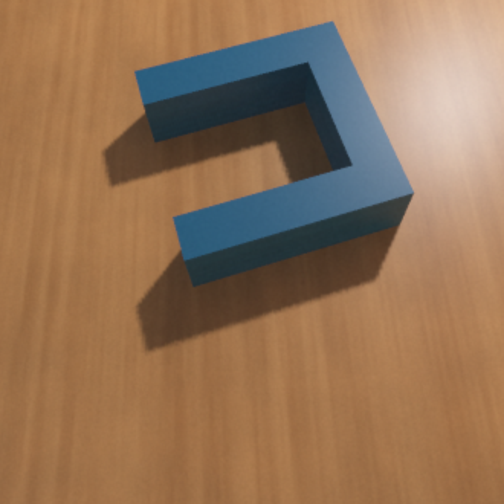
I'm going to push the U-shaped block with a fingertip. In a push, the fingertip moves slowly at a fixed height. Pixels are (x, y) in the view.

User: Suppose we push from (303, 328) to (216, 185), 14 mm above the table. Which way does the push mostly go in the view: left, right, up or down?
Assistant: up

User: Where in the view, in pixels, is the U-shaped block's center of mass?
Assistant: (284, 142)

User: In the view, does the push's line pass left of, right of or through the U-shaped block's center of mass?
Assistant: Left of it

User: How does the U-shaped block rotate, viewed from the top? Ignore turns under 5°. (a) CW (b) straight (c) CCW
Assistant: a
